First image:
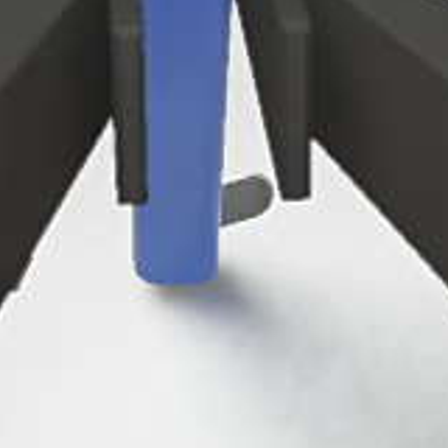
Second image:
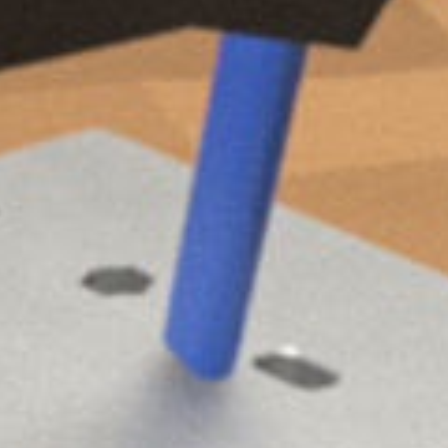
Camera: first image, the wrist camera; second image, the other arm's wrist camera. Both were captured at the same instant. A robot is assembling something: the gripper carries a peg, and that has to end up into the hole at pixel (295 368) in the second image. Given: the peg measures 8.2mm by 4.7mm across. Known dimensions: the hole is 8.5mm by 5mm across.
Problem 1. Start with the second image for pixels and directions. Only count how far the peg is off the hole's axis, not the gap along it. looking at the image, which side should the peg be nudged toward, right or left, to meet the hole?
right
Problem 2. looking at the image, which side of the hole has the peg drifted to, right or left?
left
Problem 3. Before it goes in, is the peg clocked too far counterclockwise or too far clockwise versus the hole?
clockwise
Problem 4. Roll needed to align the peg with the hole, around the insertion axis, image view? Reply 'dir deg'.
ccw 4.8
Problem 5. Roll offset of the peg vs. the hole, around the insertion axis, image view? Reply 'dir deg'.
cw 4.8
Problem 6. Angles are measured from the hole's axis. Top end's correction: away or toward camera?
away
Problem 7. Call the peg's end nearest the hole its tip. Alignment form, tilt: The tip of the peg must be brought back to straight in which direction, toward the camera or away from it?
The tip must be brought back 16.2° toward the camera.
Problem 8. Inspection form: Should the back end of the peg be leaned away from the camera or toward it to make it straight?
The back end should be leaned 16.2° away from the camera.
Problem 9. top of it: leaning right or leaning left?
right
